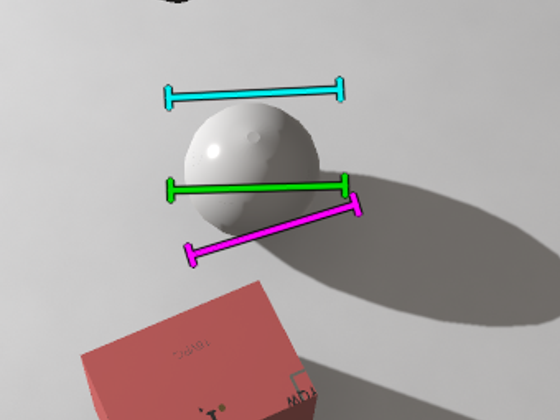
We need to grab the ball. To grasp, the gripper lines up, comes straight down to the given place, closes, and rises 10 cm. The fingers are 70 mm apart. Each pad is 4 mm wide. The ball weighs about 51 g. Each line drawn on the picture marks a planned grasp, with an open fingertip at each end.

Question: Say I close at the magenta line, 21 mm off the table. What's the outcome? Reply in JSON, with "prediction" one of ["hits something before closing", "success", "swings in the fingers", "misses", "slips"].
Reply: {"prediction": "slips"}
